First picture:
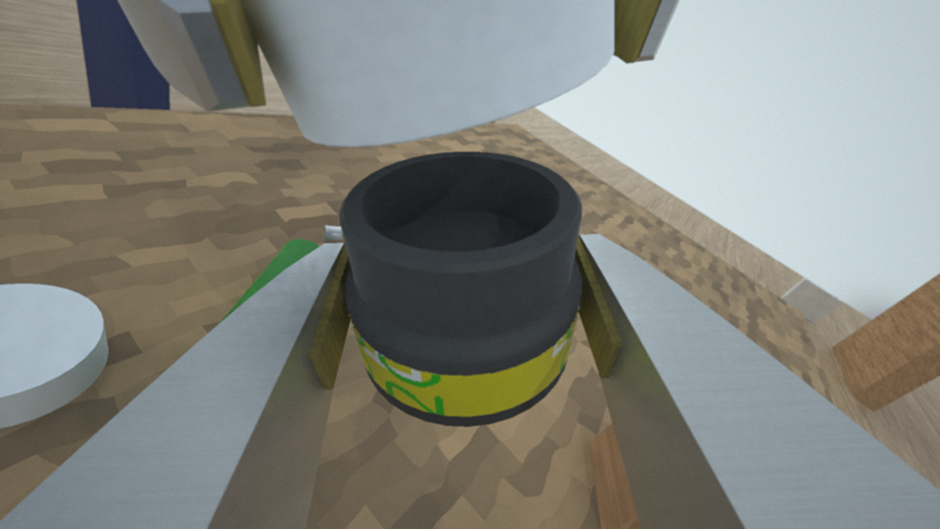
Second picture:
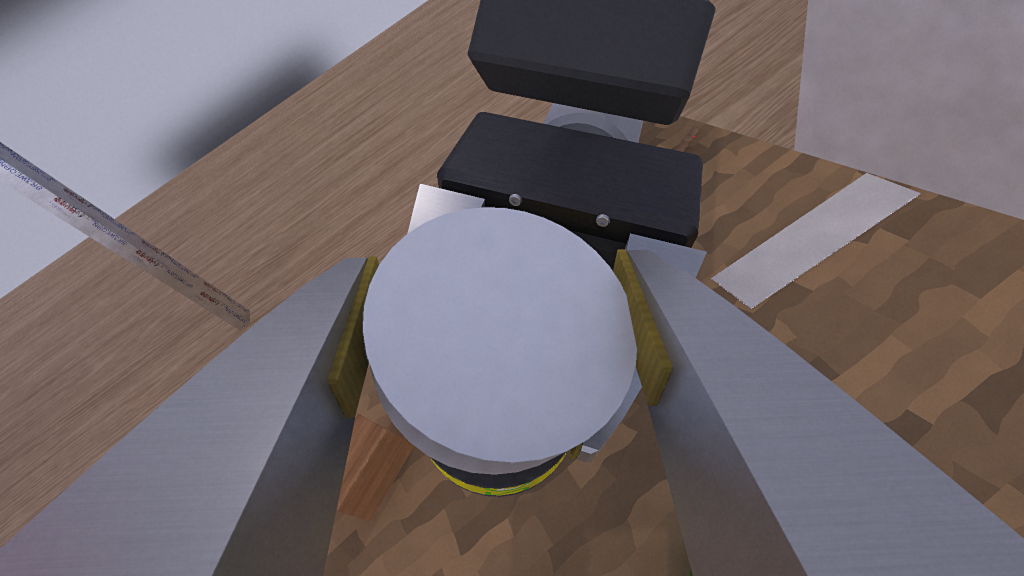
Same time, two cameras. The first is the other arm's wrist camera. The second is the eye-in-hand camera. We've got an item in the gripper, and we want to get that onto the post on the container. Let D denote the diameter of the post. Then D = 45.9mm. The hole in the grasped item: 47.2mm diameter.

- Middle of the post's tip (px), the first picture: (460, 194)
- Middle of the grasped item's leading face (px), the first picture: (450, 81)
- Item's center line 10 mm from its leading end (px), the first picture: (434, 12)
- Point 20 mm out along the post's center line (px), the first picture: (456, 82)
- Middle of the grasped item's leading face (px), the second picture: (493, 348)
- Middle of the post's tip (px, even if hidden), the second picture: (495, 369)
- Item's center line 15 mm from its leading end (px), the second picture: (505, 319)
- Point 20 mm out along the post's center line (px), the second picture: (493, 334)
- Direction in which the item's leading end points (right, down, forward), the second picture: [-0.20, 0.49, 0.85]
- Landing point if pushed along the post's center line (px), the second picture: (495, 381)
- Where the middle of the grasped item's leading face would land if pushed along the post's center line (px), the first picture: (455, 187)

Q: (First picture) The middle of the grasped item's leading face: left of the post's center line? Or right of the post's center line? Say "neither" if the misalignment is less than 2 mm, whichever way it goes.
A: neither

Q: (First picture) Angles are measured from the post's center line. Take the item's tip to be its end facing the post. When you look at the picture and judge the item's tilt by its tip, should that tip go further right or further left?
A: The tip should go further left.

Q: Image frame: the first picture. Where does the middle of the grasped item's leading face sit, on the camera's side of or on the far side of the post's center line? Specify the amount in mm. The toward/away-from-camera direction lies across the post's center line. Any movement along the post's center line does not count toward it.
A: Far side, 3 mm

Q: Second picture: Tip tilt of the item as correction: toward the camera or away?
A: As correction, the tip should be tilted 4° toward the camera.

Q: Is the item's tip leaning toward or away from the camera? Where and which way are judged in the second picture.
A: It's leaning away from the camera.

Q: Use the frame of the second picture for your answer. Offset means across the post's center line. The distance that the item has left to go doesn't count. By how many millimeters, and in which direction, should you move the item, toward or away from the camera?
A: 3 mm away from the camera

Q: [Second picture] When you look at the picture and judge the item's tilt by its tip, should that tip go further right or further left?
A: The tip should go further right.
